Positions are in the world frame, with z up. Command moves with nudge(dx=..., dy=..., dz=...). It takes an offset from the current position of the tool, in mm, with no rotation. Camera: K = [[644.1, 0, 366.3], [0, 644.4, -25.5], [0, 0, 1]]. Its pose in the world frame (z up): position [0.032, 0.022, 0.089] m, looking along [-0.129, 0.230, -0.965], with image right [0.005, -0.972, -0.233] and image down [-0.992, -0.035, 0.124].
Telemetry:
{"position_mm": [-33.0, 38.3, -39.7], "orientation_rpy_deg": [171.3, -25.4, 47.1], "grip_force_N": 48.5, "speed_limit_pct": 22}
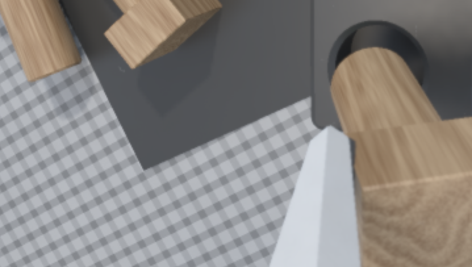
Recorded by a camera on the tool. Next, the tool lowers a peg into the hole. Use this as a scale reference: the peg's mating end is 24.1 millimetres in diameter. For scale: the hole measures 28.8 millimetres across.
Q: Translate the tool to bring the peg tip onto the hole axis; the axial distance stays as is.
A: nudge(dx=0.4, dy=0.4, dz=0.0)
